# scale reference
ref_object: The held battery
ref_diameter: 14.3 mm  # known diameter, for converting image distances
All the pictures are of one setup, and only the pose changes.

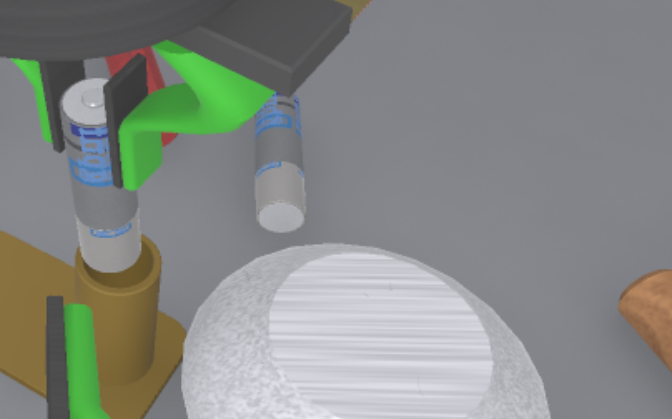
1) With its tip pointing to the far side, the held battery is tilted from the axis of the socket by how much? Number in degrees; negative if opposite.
3
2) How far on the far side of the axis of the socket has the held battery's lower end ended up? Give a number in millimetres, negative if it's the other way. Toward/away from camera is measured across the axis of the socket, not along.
1.1
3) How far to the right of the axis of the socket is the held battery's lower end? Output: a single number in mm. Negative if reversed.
-1.7
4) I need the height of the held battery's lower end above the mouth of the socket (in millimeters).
2.5 mm

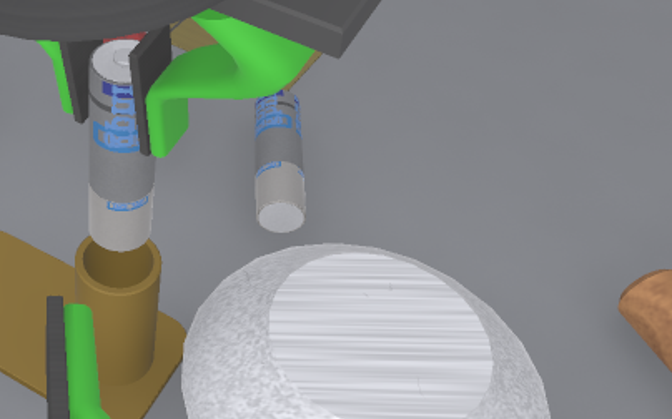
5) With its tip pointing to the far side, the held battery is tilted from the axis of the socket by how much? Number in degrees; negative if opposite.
0
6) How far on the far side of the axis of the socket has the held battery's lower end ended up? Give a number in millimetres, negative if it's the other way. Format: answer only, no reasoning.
0.4
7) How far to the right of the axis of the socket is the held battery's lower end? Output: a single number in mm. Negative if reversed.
0.1
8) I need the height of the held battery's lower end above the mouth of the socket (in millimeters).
11.0 mm

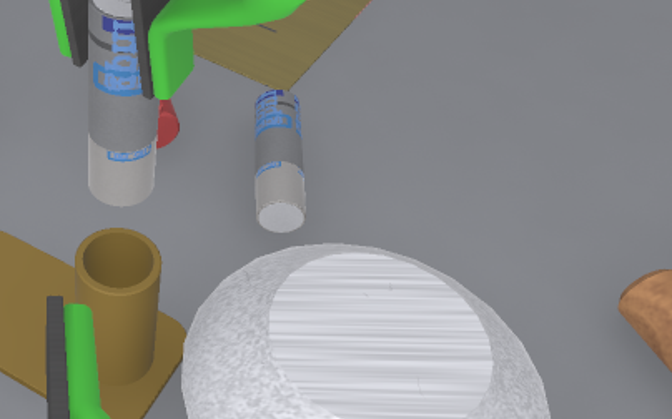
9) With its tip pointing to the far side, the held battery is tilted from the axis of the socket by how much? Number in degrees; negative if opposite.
0
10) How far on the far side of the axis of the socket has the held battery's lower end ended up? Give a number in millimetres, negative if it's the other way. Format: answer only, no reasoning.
0.0
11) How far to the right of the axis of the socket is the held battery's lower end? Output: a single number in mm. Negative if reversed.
0.0
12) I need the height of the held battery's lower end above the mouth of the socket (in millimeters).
26.5 mm

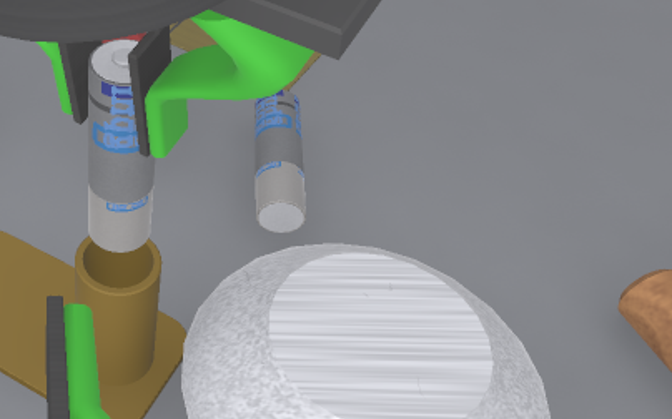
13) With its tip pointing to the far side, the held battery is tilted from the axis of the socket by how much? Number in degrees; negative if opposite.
0
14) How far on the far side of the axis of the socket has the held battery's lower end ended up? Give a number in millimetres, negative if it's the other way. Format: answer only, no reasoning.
0.0
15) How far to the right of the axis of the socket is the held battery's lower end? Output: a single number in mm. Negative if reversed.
0.0
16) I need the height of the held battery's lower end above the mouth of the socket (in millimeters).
11.1 mm

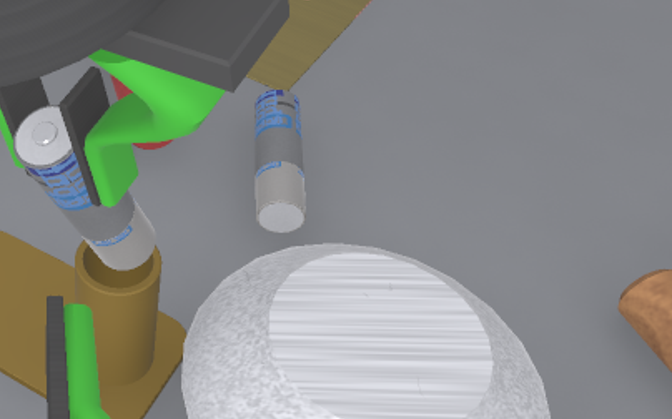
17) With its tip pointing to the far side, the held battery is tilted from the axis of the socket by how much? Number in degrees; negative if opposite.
15
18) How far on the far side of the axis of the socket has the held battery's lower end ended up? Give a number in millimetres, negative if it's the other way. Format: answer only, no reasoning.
-0.4
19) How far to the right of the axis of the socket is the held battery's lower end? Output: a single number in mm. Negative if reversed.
1.9
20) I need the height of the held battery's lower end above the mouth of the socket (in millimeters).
6.9 mm

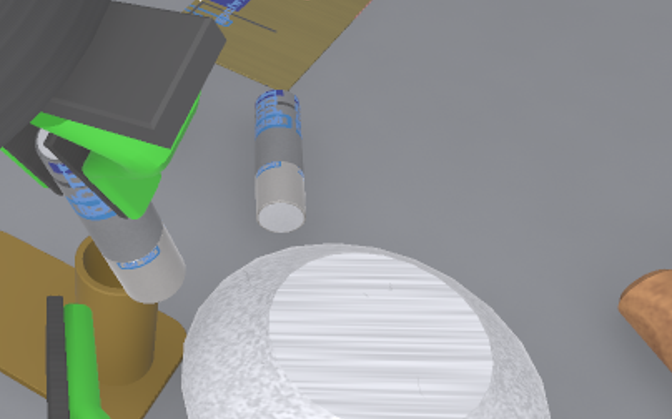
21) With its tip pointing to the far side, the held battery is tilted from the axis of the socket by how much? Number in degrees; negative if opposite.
5
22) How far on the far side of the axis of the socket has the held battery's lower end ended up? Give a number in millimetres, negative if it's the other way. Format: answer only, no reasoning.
-12.9
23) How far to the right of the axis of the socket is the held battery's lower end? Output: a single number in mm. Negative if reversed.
8.5
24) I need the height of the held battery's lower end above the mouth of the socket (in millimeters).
11.3 mm
